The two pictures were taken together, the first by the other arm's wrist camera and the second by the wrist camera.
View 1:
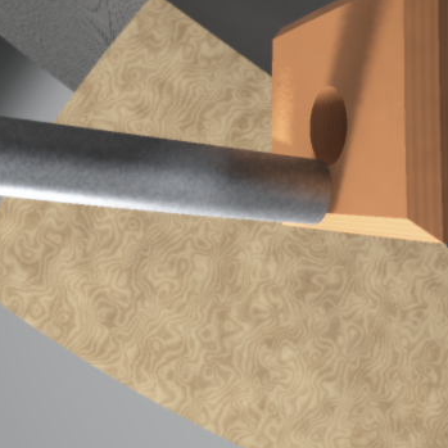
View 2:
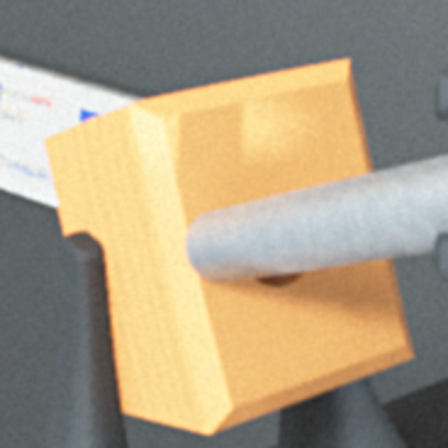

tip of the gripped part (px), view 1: (316, 192)
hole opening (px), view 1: (327, 126)
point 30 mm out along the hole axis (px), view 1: (24, 122)
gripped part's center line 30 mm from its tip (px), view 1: (21, 158)
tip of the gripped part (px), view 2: (215, 247)
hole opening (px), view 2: (276, 245)
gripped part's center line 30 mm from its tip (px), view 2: (428, 206)
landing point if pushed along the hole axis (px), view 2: (213, 247)
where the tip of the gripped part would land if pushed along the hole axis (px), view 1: (321, 191)

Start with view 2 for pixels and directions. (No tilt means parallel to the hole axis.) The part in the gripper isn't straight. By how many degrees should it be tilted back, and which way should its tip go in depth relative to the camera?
7°, tip away from the camera

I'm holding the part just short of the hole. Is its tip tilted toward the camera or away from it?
Toward the camera.

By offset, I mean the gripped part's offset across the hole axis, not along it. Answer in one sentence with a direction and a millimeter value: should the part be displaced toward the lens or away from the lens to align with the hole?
It should be displaced 6.9 mm away from the lens.

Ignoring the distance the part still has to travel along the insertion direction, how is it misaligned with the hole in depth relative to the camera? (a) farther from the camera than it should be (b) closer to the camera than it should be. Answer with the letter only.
b

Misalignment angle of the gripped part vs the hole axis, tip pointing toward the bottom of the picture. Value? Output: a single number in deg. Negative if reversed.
4

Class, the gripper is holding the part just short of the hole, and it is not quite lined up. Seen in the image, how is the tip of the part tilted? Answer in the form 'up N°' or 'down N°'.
down 4°
